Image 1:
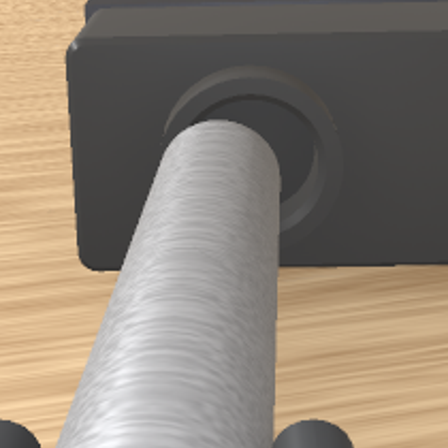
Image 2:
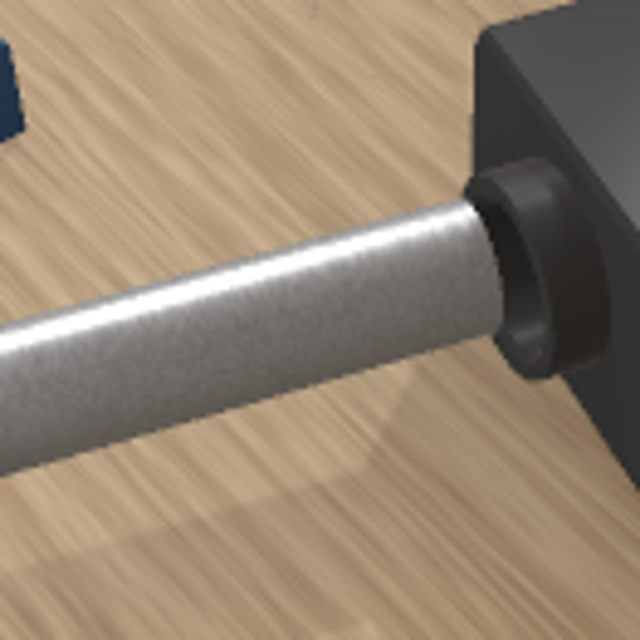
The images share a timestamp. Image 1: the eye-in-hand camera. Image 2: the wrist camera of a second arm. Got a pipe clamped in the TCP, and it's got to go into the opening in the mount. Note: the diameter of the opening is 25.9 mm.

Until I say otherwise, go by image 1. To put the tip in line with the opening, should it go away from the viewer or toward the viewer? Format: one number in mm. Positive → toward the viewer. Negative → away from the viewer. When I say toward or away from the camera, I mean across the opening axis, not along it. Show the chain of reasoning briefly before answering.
Image 1: tip at [219, 178], opening at [250, 167]
Image 2: tip at [476, 265], opening at [505, 279]
Let g be the gap along the axis, d the offset away from image 1's camera, and s the offset to the right in image 1
s ≈ -6.0 mm
In image 1 it looks 1.8 mm out along the axis: 0.31 g + 0.95 d + 0.05 s = 1.8
In image 2 it looks 3.9 mm out along the axis: 0.94 g + 0.25 d - 0.22 s = 3.9
Solving: g = 2.4 mm, d = 1.4 mm
Answer: 1.4
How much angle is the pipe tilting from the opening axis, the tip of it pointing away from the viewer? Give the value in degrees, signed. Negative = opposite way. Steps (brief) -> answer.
If it were straight, the pipe would be seen about 18° from end-on
It's seen about 19° from end-on
Its tail end leans 19 - 18 = 1° away from the viewer, so its tip points toward the viewer
Answer: -1
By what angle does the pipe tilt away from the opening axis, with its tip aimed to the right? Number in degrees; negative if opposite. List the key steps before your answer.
Tip at [219, 178]
50 mm back along its center line: [197, 292]
If it were straight, that would be at [214, 288]
The difference has a component of 17.2 px to the left
At about 6.96 px/mm, that's 17.2 / 6.96 = 2.5 mm
Its tail end leans asin(2.5 / 50) = 3° that way, so its tip points to the right
Answer: 3
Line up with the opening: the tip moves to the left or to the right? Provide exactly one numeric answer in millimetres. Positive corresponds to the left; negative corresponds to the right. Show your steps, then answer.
Tip at [219, 178], opening at [250, 167]
Gap along the axis ≈ 2.4 mm
Pushed straight in, it lands at [219, 174]
Its miss has a component of 31.2 px to the left
Scale that way ≈ 5.24 px/mm
Offset = 31.2 / 5.24 = 6.0 mm
Answer: -6.0
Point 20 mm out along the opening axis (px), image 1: [252, 203]
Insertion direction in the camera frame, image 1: [0.00, -0.27, 0.96]
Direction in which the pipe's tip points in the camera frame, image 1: [0.05, -0.28, 0.96]
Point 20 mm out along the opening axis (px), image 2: [394, 315]
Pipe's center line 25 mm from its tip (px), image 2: [335, 306]
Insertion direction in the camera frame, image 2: [0.91, -0.32, 0.26]
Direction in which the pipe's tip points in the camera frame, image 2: [0.93, -0.29, 0.23]
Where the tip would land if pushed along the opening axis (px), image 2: [489, 261]
